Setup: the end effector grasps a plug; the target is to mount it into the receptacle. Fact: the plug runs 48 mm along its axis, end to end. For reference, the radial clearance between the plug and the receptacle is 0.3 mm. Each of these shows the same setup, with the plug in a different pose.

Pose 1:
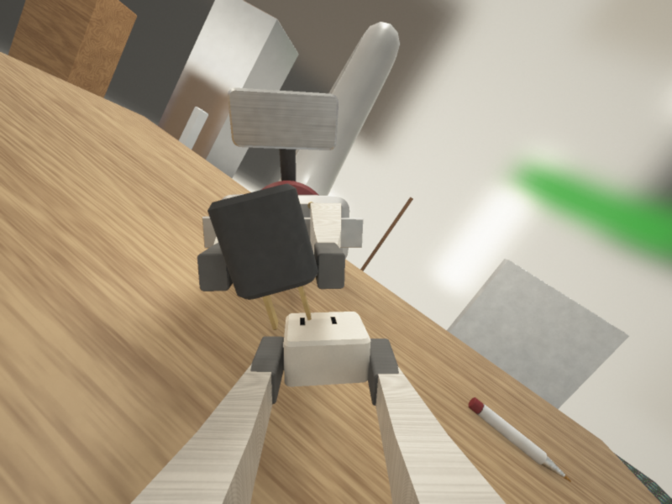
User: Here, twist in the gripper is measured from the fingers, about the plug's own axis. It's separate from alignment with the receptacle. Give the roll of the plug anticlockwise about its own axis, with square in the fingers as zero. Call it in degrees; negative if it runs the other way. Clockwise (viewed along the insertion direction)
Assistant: -0.1

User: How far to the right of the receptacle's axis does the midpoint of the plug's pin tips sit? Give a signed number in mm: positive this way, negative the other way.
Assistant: -9.8

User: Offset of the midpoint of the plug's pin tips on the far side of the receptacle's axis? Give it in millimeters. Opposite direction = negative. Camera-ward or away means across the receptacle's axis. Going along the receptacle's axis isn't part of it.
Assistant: -9.1

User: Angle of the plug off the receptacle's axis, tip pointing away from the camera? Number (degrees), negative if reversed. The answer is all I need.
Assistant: -0.1

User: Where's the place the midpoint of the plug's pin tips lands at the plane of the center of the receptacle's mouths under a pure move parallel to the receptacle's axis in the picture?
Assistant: (292, 332)

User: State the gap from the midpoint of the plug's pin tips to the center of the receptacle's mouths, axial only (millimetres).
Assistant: 4.4 mm

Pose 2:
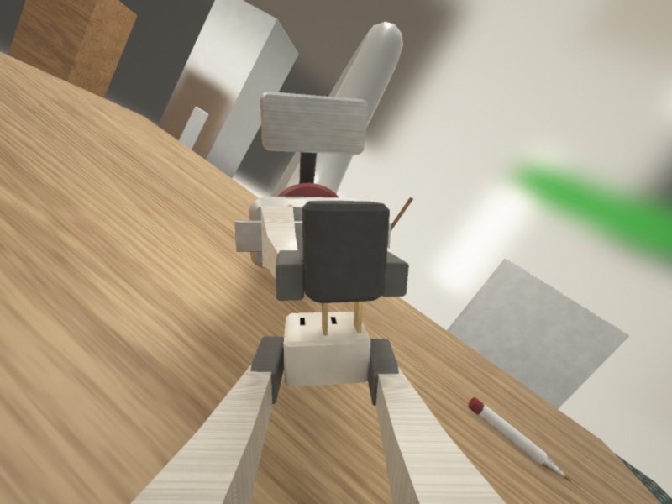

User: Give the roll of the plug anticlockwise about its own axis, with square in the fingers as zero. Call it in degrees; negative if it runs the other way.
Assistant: 0.0

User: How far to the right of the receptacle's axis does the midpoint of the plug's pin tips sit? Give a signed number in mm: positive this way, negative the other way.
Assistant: 9.1

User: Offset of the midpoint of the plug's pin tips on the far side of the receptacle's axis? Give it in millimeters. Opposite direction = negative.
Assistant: -8.1

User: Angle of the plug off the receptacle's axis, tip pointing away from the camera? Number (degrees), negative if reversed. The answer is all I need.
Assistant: 0.1

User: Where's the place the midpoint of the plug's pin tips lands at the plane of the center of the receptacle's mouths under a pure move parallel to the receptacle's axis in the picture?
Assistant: (341, 331)

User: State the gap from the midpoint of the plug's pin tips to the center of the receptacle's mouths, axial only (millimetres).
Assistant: 0.2 mm

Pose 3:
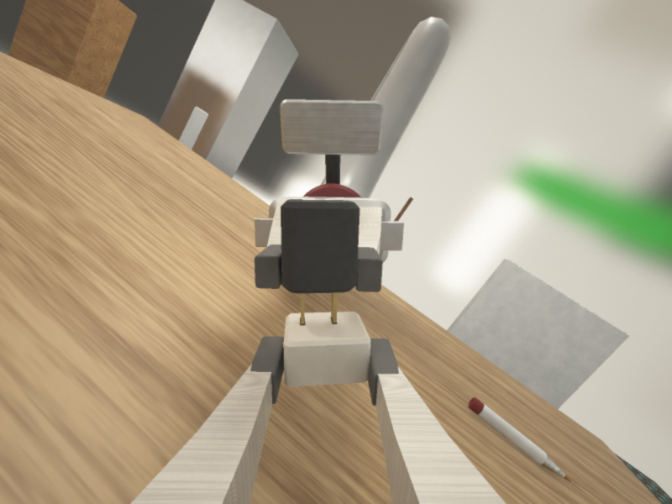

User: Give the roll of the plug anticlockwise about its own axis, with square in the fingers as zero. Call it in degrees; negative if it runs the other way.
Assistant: 8.4

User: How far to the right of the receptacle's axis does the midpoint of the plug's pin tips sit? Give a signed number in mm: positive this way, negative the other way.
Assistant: 0.0

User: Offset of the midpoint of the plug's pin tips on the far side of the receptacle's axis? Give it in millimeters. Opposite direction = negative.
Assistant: -0.1

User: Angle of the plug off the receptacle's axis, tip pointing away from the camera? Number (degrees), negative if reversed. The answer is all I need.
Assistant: 0.0

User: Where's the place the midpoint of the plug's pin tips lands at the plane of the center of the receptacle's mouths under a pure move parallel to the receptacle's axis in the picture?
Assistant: (318, 321)

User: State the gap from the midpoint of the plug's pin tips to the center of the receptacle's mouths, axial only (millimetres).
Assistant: 0.2 mm

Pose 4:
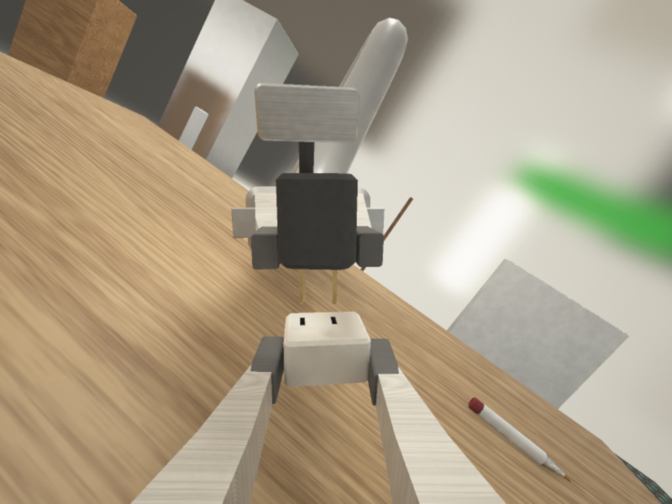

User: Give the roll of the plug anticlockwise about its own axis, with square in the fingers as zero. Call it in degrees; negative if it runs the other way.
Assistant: -8.7

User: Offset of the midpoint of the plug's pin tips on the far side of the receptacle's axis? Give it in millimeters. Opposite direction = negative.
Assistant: -1.8

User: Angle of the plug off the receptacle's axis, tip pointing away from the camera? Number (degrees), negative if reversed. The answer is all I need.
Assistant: -0.6

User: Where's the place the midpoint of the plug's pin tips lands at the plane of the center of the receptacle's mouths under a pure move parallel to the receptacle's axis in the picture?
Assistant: (318, 322)

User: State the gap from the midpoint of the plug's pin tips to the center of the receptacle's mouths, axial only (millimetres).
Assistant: 9.3 mm

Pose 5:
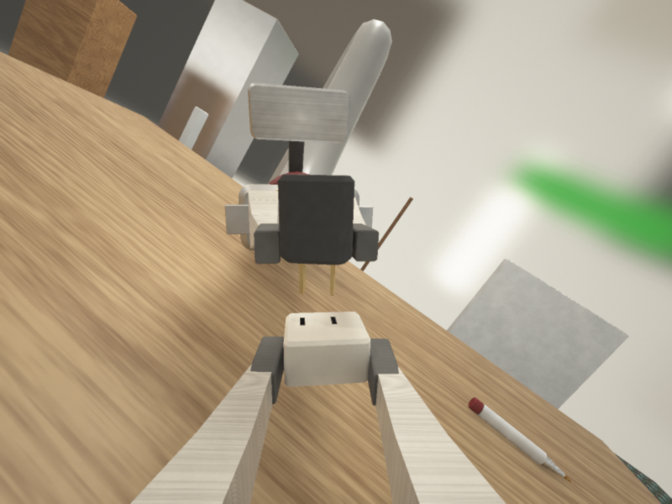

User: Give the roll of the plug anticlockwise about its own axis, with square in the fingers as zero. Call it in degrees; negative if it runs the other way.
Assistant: -14.5

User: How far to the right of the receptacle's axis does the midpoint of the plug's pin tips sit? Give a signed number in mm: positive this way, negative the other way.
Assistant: -0.4

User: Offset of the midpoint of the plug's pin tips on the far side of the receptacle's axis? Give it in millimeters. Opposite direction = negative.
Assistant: 7.5

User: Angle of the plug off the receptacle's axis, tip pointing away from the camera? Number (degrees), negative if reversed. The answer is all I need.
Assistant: 2.9

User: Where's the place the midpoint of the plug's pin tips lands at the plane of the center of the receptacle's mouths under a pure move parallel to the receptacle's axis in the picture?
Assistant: (317, 313)

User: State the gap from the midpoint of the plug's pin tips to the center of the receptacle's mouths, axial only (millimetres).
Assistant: 9.5 mm

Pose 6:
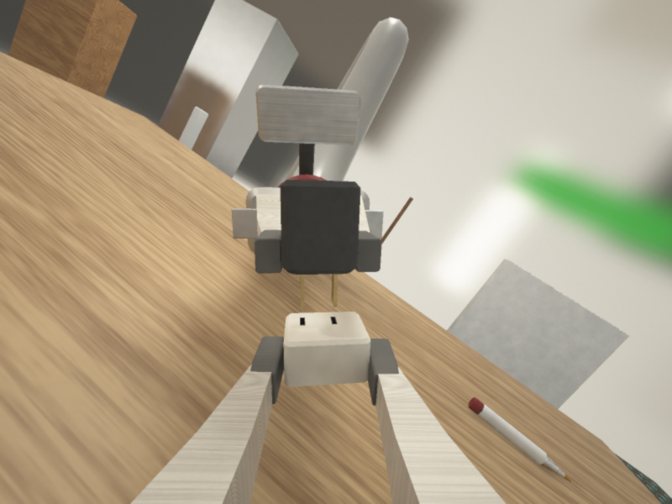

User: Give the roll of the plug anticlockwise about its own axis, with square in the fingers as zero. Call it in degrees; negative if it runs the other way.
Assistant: 0.0

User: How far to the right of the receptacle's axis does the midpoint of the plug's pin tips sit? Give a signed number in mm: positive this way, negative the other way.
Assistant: 0.0

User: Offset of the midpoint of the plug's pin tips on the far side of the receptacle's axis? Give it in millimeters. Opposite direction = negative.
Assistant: 0.0

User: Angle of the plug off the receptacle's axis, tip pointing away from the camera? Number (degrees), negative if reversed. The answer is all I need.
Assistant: 0.0

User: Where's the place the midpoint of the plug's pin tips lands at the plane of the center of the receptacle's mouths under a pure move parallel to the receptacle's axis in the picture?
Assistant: (318, 320)

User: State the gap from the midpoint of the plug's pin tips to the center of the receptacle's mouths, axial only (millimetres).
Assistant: 7.2 mm
